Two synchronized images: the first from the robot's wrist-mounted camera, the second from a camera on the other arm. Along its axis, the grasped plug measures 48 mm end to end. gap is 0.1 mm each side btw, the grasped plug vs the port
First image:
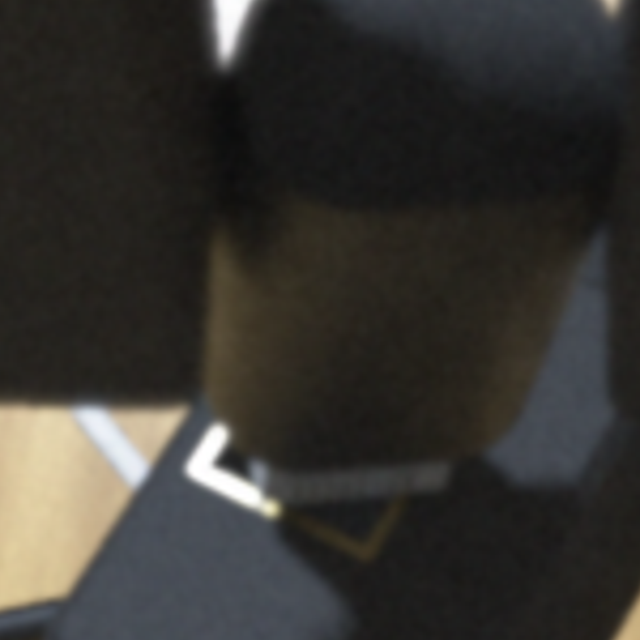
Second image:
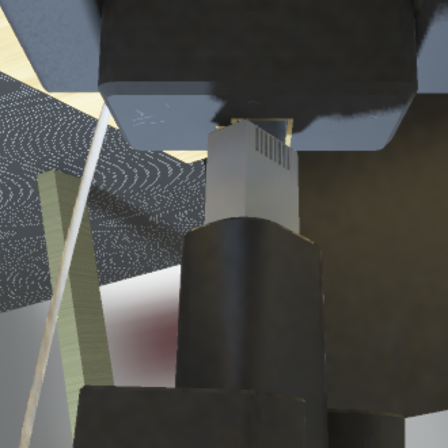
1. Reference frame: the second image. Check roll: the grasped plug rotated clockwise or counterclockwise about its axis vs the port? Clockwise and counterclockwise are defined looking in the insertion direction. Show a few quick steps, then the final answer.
Across its tip, its midline runs from (228, 150) to (279, 132)
Matched to the port, that would run from (221, 141) to (285, 141)
So it's rolled about 38° counterclockwise
Answer: counterclockwise
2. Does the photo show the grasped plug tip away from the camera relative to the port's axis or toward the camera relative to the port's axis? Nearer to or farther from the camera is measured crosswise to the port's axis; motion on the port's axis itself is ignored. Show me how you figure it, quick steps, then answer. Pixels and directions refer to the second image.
The second image: tip at (253, 141), port at (262, 133)
The first image: tip at (343, 448), port at (311, 463)
Let g be the gap along the axis, d the offset away from the second image's camera, and s the offset to the right in the second image
s ≈ -1.2 mm
In the second image it looks 1.1 mm out along the axis: 0.95 g + 0.31 d = 1.1
In the first image it looks 2.2 mm across the axis (right is positive): -0.74 d - 0.67 s = 2.2
Solving: g = 1.8 mm, d = -1.9 mm
Answer: toward
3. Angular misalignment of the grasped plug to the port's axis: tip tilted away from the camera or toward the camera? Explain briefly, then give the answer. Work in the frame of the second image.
If it were straight, the grasped plug would be seen about 73° from end-on
It's seen about 61° from end-on
Its rear end leans 73 - 61 = 12° toward the camera, so its tip points away from the camera
Answer: away
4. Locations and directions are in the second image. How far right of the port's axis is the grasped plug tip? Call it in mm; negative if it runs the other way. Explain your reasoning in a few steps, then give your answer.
Tip at (253, 141), port at (262, 133)
Gap along the axis ≈ 1.8 mm
Pushed straight in, it lands at (253, 129)
Its miss has a component of 8.5 px left
Scale that way ≈ 7.18 px/mm
Offset = 8.5 / 7.18 = 1.2 mm
Answer: -1.2
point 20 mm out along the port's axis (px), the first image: (275, 309)
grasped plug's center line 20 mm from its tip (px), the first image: (373, 322)
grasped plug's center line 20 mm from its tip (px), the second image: (252, 280)
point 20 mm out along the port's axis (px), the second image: (262, 275)
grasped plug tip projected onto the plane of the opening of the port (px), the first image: (345, 460)
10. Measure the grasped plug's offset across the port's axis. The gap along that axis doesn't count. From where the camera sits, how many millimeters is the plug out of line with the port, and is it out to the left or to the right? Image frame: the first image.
2.2 mm, to the right
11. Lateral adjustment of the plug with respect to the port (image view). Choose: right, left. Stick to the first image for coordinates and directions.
Left
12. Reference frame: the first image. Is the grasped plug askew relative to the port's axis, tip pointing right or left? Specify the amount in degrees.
left, 9°
